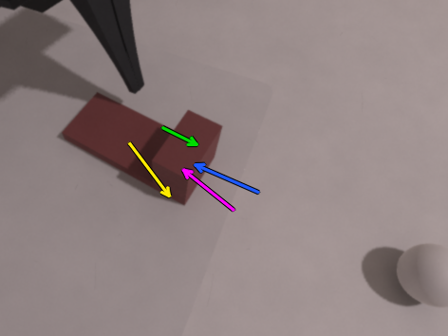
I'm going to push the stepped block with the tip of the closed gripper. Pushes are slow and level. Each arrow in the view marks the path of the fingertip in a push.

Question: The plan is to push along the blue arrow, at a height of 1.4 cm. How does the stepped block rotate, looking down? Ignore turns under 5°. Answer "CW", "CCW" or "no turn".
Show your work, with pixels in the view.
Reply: The push goes from [258, 192] to [195, 164].
In the view, it goes mostly left.
The center of mass is at [158, 149].
The push's line passes through the center of mass.
Pushing left, through the center of mass, slides it with almost no turn.
Answer: no turn
